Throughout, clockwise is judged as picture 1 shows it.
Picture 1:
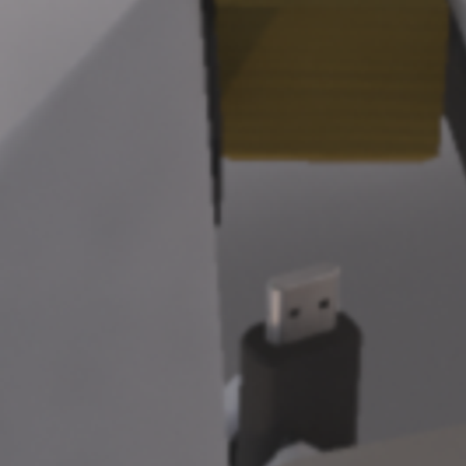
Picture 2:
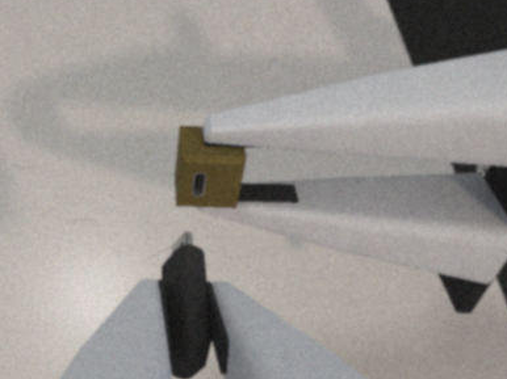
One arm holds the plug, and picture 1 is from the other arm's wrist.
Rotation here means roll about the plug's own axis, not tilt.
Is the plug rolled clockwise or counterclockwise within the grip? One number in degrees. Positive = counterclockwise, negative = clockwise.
28
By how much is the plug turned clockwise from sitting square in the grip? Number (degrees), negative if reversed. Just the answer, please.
-28
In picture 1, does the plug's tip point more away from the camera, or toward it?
Toward
